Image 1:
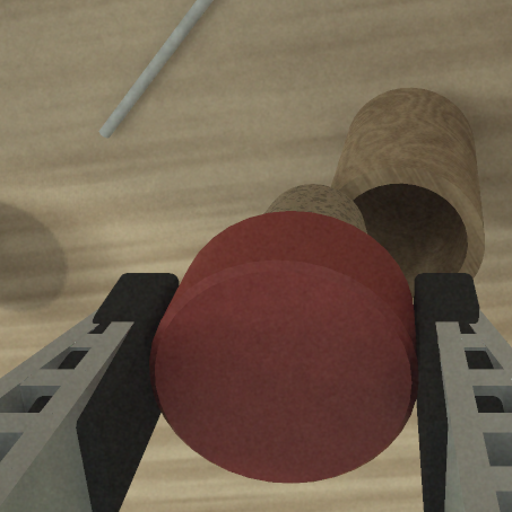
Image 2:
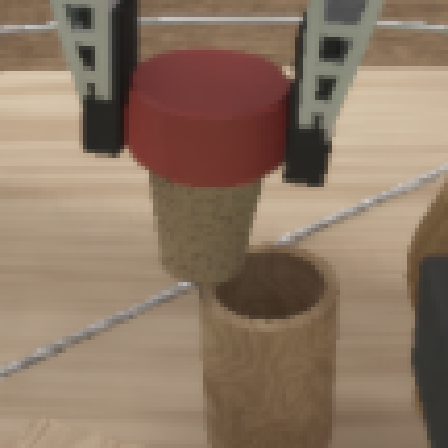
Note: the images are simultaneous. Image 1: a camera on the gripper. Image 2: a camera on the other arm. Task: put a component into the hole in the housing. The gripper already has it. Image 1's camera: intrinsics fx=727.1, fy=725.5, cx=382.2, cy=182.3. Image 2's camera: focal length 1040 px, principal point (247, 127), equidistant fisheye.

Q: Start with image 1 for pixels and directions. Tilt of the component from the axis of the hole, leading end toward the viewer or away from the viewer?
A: away
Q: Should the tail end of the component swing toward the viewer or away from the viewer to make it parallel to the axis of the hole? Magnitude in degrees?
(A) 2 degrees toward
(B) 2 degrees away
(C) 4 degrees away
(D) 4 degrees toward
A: C
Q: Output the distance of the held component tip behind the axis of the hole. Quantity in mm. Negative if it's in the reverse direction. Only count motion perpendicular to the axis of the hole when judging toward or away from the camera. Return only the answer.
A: -0.2
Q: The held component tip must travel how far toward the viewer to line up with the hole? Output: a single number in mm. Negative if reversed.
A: -0.2
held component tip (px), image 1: (314, 230)
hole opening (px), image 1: (400, 243)
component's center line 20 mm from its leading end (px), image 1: (304, 283)
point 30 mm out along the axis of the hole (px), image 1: (391, 339)
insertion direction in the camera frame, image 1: [0.07, -0.43, 0.90]
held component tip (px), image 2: (201, 260)
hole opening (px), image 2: (268, 284)
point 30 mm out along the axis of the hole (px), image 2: (267, 173)
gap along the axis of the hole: 2.3 mm
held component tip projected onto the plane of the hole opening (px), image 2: (202, 268)
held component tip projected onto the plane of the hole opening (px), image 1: (316, 225)
